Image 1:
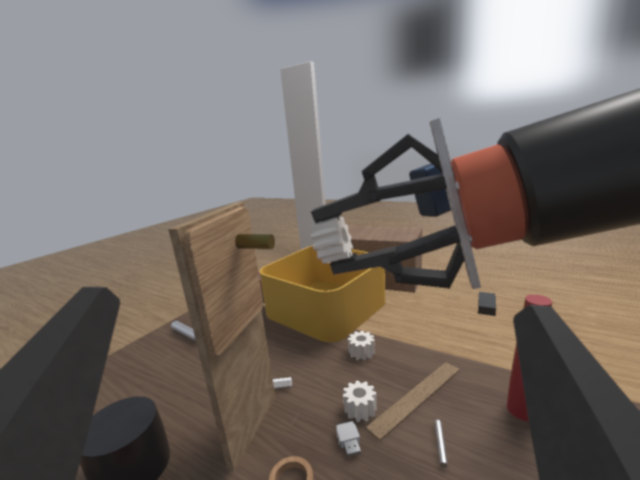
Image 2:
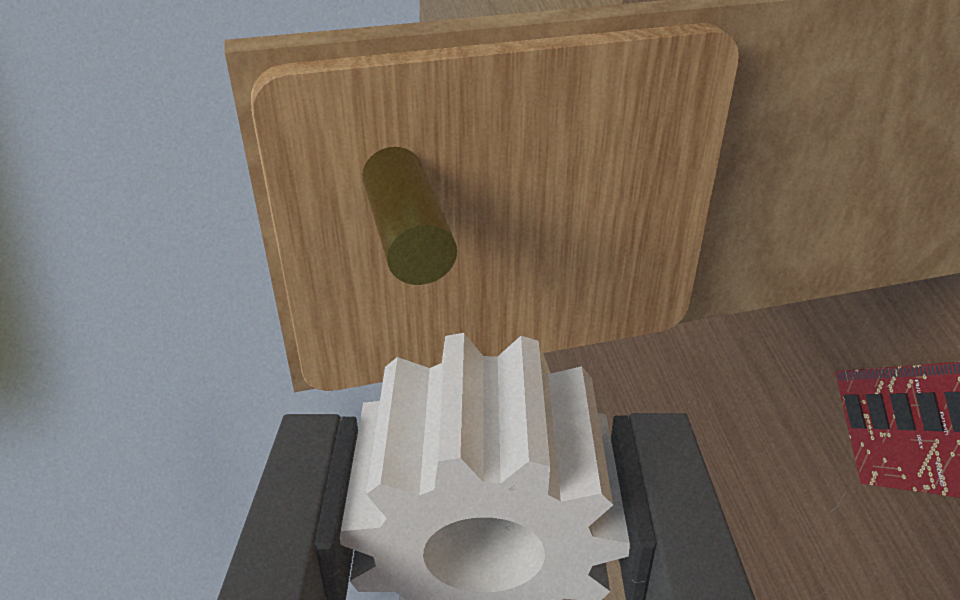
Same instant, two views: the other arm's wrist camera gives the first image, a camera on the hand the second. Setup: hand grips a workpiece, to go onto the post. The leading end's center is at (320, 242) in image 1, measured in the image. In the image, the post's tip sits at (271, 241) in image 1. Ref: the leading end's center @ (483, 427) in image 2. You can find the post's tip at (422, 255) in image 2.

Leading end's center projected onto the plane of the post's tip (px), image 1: (271, 242)
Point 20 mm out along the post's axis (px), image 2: (447, 325)

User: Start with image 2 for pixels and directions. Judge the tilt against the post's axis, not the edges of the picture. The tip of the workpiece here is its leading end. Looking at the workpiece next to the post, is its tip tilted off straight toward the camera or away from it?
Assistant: Its tip is tilted off away from the camera.

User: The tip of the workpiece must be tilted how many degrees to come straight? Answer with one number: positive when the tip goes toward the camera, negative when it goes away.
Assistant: +5°

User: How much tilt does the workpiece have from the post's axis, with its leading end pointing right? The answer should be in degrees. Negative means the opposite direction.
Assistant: 14
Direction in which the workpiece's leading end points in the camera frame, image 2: [0.00, -0.59, 0.81]

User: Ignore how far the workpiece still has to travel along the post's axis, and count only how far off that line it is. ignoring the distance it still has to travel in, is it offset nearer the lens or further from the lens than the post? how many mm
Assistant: further from the lens, 0.7 mm

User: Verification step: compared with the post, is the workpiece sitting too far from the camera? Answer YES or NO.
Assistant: YES
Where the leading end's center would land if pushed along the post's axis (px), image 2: (422, 259)
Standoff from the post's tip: 41.8 mm
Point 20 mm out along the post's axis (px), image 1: (294, 242)
